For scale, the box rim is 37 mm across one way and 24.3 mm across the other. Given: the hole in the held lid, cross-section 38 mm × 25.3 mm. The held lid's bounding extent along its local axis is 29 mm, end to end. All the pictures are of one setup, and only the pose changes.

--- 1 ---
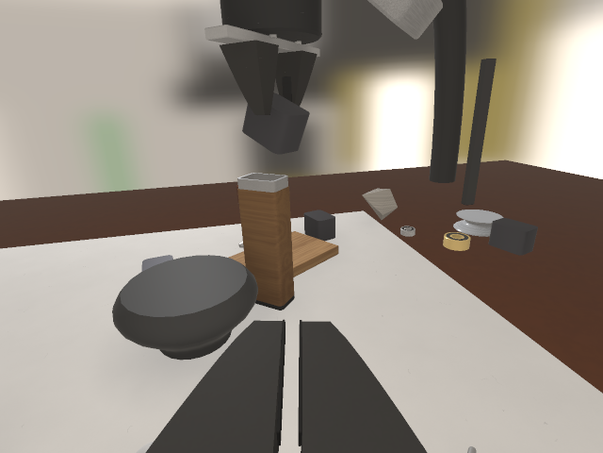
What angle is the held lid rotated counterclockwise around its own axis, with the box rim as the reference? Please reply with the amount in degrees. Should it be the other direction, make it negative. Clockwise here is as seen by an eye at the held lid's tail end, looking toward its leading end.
-11
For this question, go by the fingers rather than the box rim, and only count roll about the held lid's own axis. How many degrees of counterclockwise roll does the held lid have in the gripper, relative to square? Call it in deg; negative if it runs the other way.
-10
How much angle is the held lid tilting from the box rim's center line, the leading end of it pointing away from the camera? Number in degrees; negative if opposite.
17
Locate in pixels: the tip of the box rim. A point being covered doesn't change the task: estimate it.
(262, 176)

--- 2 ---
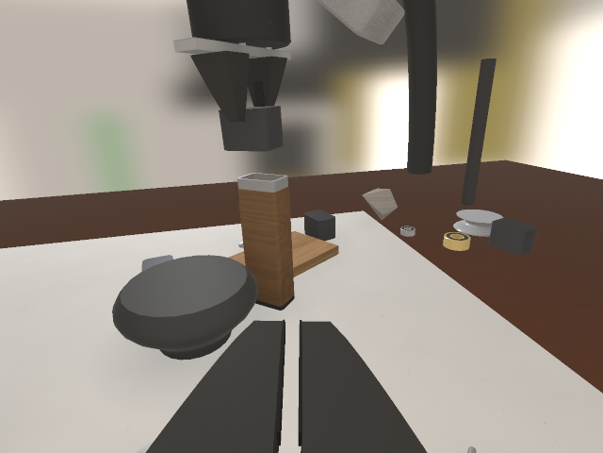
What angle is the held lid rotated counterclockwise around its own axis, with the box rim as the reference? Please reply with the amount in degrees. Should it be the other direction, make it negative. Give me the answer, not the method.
3
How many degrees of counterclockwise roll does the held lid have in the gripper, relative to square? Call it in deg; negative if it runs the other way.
0
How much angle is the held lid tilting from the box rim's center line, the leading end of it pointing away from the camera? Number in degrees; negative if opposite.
1
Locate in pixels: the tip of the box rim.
(262, 176)

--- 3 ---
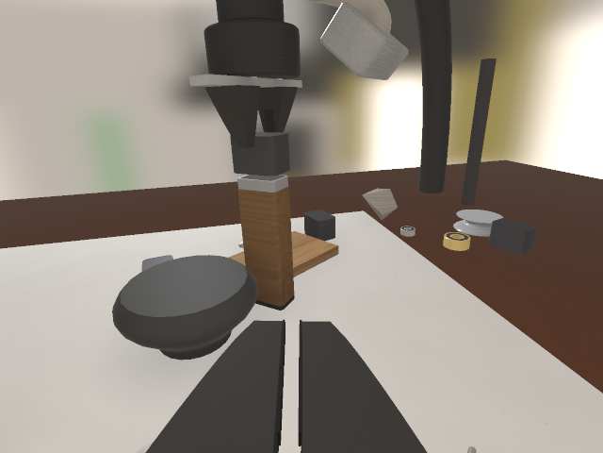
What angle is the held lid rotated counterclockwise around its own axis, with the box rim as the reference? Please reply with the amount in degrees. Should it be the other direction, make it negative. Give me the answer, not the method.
0
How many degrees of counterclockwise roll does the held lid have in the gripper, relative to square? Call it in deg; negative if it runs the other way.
0
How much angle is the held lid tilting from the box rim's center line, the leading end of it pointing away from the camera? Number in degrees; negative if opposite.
0
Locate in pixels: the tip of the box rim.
(262, 176)

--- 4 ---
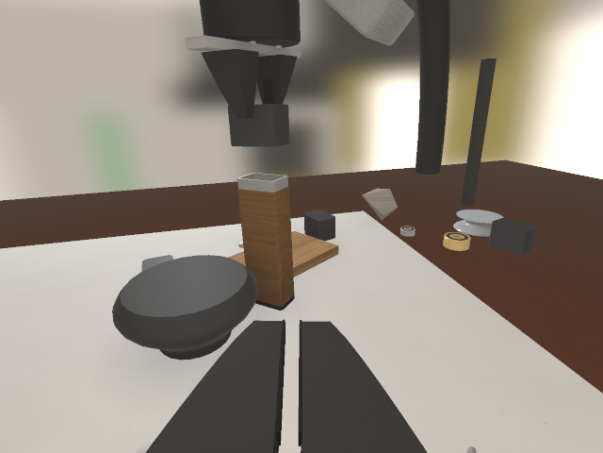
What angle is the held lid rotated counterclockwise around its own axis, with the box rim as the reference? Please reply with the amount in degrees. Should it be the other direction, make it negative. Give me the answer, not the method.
1
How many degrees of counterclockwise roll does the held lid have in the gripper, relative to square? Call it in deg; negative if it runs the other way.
0
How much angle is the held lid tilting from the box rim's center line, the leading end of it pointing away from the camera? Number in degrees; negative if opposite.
-2
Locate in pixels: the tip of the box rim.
(262, 176)

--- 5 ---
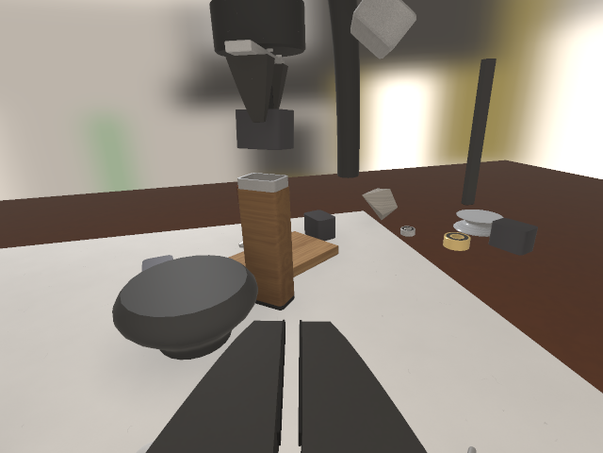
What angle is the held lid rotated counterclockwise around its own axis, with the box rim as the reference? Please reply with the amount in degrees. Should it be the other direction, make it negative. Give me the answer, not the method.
-1
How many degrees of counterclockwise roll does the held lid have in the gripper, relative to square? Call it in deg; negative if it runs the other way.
-22
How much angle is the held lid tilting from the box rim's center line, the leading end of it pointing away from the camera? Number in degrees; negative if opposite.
-4
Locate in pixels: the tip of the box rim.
(262, 176)

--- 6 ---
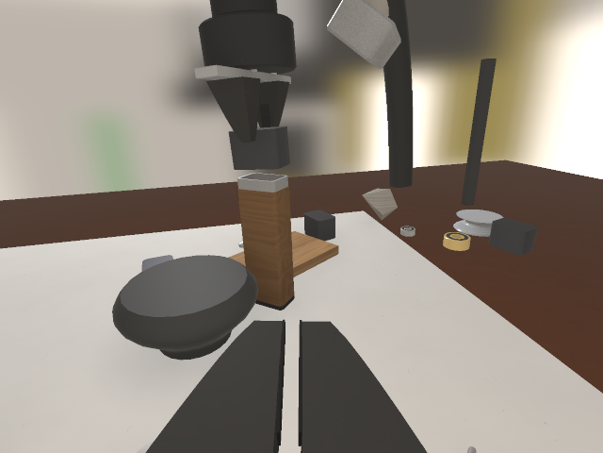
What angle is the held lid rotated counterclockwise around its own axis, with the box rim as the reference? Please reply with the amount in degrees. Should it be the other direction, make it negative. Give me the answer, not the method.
8
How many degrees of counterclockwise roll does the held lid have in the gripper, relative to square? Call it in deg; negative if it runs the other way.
0
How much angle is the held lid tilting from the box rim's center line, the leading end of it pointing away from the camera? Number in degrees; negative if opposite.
-2
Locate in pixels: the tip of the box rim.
(262, 176)

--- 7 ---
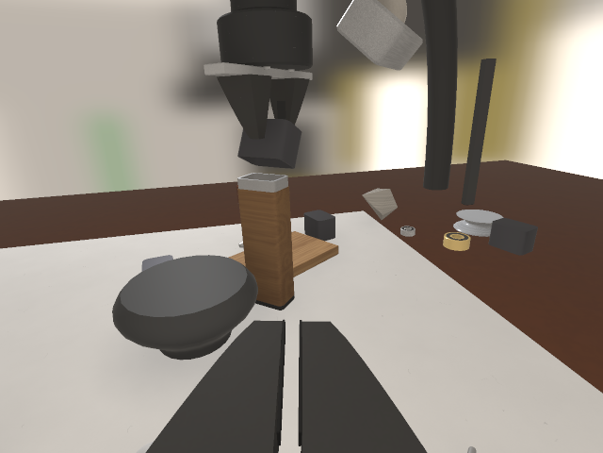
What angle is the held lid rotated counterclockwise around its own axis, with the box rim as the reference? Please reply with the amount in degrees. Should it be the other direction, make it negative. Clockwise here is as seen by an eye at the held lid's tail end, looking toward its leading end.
0
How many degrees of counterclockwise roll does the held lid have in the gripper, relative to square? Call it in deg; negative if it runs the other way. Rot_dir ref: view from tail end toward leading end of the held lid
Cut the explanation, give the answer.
0
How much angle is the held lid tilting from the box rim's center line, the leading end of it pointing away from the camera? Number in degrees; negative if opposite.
-22
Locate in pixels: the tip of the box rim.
(262, 176)

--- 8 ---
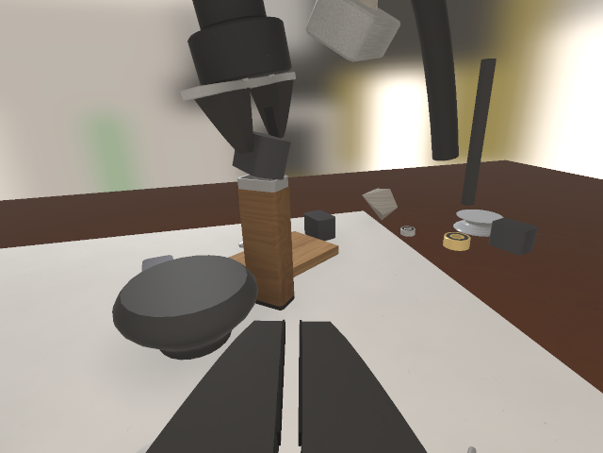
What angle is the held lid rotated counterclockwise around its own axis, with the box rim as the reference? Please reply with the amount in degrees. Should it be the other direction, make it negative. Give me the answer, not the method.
-25
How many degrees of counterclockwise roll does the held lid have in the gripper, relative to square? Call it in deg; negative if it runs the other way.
-28
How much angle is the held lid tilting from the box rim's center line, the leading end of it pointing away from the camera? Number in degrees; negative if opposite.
-2
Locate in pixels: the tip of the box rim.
(262, 176)
